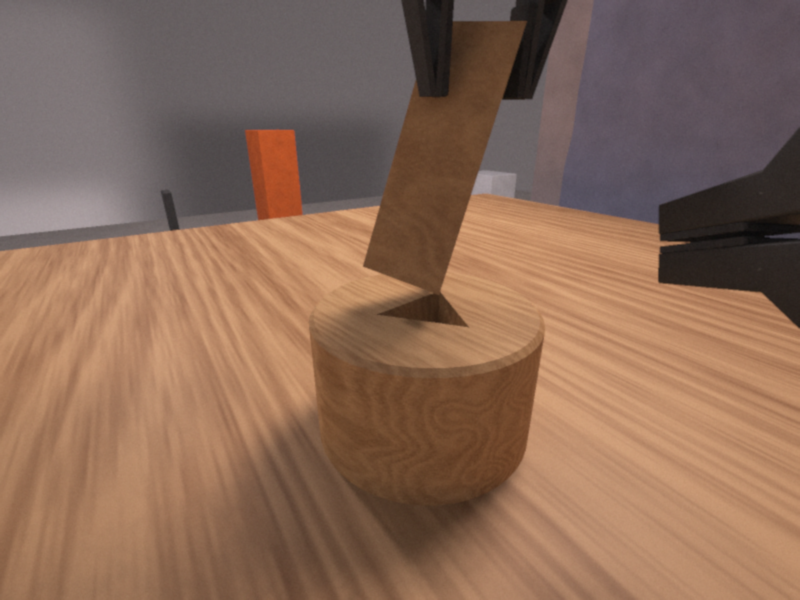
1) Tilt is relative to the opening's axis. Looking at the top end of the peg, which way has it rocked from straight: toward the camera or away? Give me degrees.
Away from the camera, 14.7°

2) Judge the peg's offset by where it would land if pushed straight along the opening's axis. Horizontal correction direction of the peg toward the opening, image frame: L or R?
R

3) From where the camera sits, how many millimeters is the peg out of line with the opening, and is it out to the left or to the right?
5 mm, to the left

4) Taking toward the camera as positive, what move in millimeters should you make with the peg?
5 mm

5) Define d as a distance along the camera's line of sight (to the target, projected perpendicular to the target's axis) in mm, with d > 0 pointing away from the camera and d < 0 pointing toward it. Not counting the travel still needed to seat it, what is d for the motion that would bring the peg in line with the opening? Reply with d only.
-5

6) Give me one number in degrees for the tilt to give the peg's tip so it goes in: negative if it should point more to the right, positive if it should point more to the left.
-16.1°

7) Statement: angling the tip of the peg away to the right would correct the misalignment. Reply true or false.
true

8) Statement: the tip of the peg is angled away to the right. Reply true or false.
false
